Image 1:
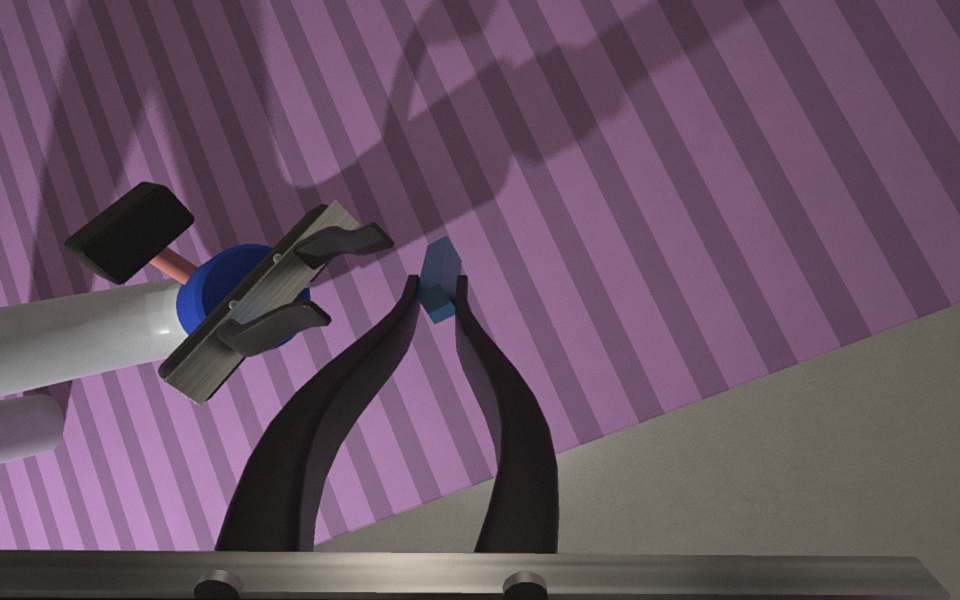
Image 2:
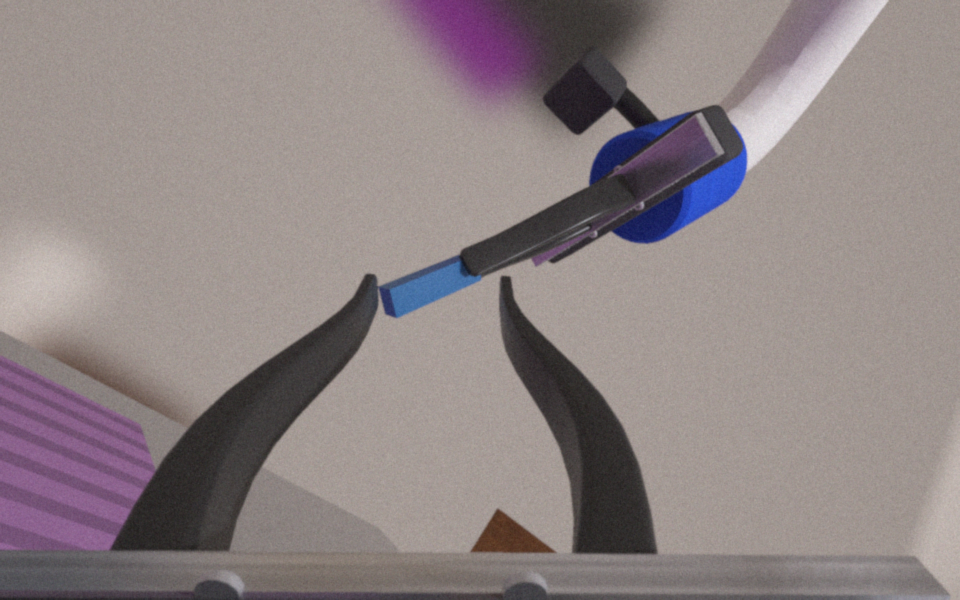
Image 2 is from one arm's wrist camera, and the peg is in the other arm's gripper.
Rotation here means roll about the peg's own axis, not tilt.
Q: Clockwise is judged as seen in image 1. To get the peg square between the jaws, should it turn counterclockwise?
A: No

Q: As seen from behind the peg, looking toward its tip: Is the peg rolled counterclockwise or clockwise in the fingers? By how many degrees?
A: 29° counterclockwise

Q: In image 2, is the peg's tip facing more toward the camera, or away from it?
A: Toward

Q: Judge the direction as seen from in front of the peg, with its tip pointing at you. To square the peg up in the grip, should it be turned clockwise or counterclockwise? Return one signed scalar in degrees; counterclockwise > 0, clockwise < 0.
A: +29
